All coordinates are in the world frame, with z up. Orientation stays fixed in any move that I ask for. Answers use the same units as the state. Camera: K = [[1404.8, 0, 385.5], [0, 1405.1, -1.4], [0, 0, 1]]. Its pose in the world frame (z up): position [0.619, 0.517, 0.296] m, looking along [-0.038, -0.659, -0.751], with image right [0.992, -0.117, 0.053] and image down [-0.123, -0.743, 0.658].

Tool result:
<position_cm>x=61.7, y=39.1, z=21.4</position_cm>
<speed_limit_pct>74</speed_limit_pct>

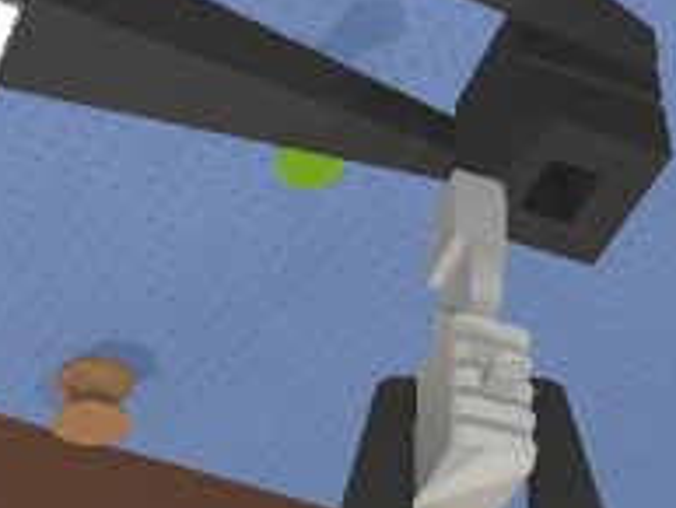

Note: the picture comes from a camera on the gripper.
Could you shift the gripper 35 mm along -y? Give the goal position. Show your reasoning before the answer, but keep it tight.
Now at x=61.7, y=39.1, z=21.4
Move by x=0.0, y=-3.5, z=0.0
x: 61.7 + 0.0 = 61.7
y: 39.1 - 3.5 = 35.6
z: 21.4 + 0.0 = 21.4
Answer: x=61.7, y=35.6, z=21.4
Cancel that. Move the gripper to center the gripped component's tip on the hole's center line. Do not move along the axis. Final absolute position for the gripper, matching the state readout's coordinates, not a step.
x=62.8, y=38.6, z=21.5
